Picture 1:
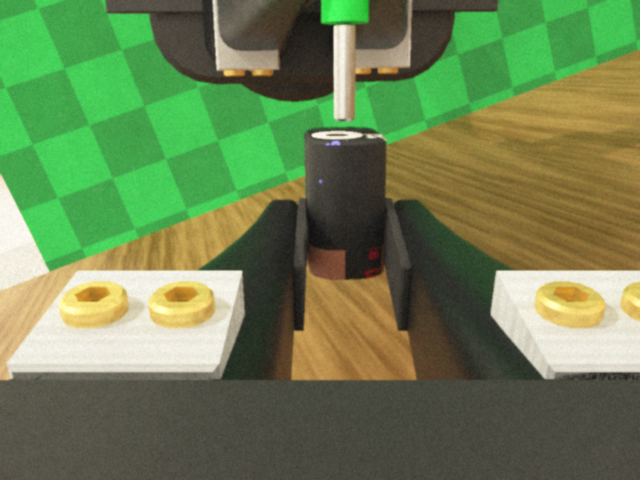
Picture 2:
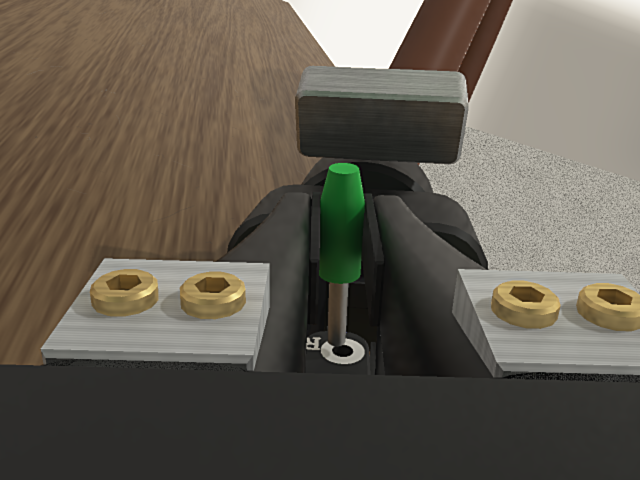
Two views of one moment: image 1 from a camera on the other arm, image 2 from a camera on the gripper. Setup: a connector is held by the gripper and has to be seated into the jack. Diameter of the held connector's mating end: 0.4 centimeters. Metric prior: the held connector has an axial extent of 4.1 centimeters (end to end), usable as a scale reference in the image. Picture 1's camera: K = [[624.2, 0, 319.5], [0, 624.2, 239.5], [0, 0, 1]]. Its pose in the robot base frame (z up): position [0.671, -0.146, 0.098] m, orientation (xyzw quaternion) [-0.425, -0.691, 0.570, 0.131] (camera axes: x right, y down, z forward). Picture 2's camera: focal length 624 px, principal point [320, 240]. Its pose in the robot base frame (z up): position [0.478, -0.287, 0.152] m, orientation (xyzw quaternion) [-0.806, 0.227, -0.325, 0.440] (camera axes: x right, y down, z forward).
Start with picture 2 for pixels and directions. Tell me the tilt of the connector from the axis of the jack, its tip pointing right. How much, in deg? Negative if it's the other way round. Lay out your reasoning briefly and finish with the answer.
Tip at [336, 342]
30 mm back along its center line: [341, 220]
If it were straight, that would be at [342, 217]
The difference has a component of 0.6 px left
At about 5.04 px/mm, that's 0.6 / 5.04 = 0.1 mm
Its back end leans asin(0.1 / 30) = 0° that way
So: 0

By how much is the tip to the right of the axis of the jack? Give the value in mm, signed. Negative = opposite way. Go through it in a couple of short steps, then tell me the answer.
Tip at [336, 342], jack at [342, 350]
Gap along the axis ≈ 2.5 mm
Pushed straight in, it lands at [335, 352]
Its miss has a component of 6.8 px left
Scale that way ≈ 4.5 px/mm
Offset = 6.8 / 4.5 = 1.5 mm
So: -1.5

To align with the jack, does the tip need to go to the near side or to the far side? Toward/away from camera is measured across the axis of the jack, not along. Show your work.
Picture 2: tip at [336, 342], jack at [342, 350]
Picture 1: tip at [344, 121], jack at [337, 135]
Let g be the gap along the axis, d the offset away from picture 2's camera, and s the offset to the right in picture 2
s ≈ -1.5 mm
In picture 2 it looks 1.6 mm out along the axis: 0.82 g + 0.57 d = 1.6
In picture 1 it looks 2.6 mm out along the axis: 0.99 g - 0.14 d - 0.01 s = 2.6
Solving: g = 2.5 mm, d = -0.8 mm
So: Far side

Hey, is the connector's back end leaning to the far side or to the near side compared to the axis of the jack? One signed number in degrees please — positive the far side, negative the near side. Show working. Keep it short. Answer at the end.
Tip at [336, 342]
30 mm back along its center line: [341, 220]
If it were straight, that would be at [342, 217]
The difference has a component of 2.8 px to the near side
At about 1.98 px/mm, that's 2.8 / 1.98 = 1.4 mm
Its back end leans asin(1.4 / 30) = 3° that way, so its tip points to the far side
So: -3
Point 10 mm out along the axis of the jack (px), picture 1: [337, 81]
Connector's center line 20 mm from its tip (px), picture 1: [344, 11]
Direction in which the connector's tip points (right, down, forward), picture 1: [0.01, 0.97, 0.25]
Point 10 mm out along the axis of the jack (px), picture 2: [344, 312]
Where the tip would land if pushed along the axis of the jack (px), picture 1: [344, 134]

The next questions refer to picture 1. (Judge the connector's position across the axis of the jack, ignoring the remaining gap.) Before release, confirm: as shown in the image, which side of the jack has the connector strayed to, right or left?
Right

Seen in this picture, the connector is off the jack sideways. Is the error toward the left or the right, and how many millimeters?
Toward the right, 1.4 mm
